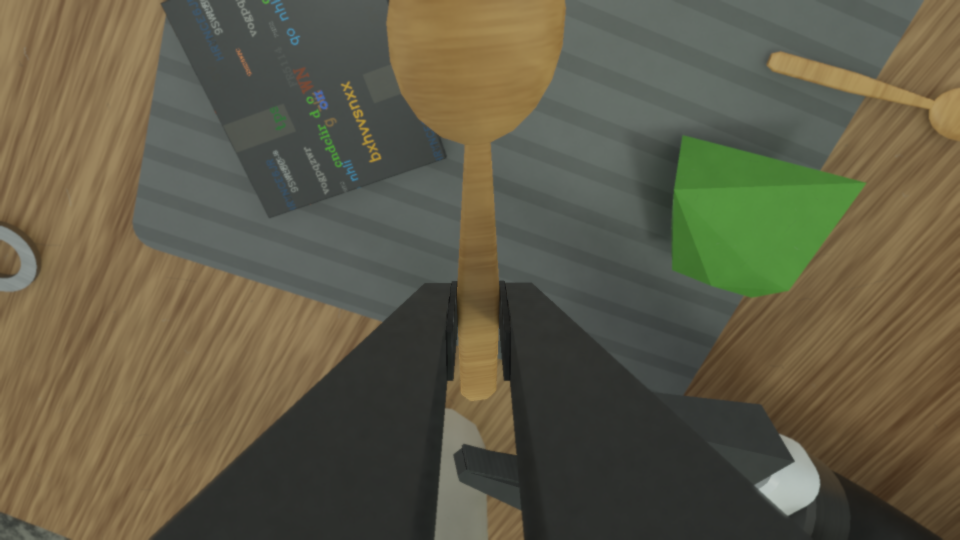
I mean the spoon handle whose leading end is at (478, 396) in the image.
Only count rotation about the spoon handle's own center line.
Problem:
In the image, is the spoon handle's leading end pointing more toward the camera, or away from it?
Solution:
away

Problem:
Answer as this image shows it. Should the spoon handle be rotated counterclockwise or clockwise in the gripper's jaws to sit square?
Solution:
clockwise

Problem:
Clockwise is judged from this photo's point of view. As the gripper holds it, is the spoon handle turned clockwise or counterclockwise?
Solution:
counterclockwise

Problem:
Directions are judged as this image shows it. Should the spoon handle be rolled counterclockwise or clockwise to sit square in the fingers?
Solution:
clockwise
